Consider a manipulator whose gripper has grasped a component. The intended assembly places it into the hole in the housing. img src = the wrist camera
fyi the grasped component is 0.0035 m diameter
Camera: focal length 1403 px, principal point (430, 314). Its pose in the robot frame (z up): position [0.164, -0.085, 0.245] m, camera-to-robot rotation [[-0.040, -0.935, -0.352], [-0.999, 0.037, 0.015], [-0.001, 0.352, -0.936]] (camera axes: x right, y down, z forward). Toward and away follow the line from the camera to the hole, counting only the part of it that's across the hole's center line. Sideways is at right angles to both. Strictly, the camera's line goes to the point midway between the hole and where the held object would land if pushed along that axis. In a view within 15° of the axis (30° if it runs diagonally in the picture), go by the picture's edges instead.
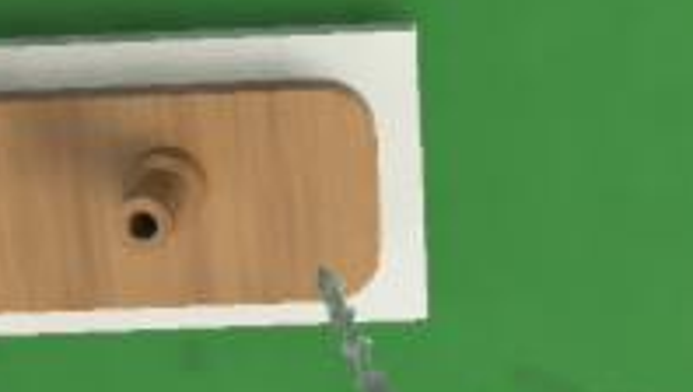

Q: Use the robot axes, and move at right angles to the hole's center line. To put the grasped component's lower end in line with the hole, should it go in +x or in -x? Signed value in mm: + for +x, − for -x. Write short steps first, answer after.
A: Move right ≈ -25.6 mm, along [-0.46, -0.89, 0.00]
Move away from the camera ≈ 9.6 mm, along [-0.89, 0.46, 0.00]
x: -25.6 × -0.46 + 9.6 × -0.89 = 3.2 mm
Answer: 3.2

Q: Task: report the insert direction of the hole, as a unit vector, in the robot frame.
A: [0.00, 0.00, -1.00]

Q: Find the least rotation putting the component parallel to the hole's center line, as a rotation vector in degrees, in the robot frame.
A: [-13, 4, 0]

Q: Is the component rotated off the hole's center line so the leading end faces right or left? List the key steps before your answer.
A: Leading end at (326, 276)
30 mm back along its center line: (370, 377)
If it were straight, that would be at (307, 364)
The difference has a component of 63.2 px right
At about 8.86 px/mm, that's 63.2 / 8.86 = 7.1 mm
Its tail end leans asin(7.1 / 30) = 14° that way, so its leading end points left
Answer: Left

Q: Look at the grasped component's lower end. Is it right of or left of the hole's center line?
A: Right

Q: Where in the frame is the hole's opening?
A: (142, 226)

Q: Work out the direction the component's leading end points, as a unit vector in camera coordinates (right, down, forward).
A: [-0.23, -0.40, 0.89]

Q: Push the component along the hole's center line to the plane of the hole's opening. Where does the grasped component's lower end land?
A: (334, 240)

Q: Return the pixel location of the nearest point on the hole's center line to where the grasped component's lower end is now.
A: (118, 261)

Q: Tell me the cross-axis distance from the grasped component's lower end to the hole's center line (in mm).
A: 27.3 mm
